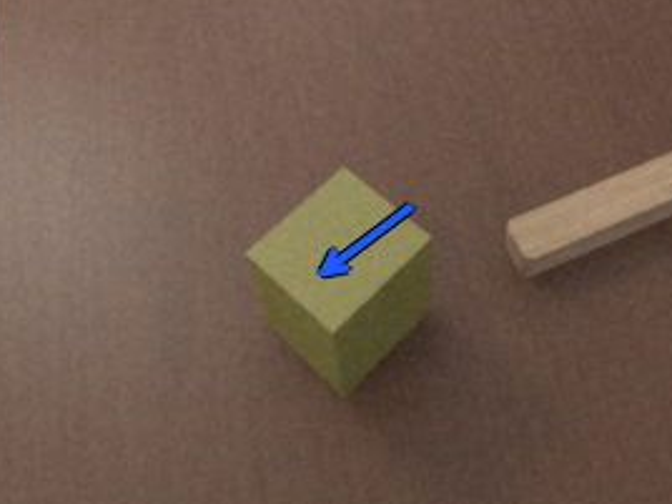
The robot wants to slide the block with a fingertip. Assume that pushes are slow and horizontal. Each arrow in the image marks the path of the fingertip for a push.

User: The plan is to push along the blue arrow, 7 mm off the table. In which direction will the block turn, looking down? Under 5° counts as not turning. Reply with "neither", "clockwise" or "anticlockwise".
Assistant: anticlockwise
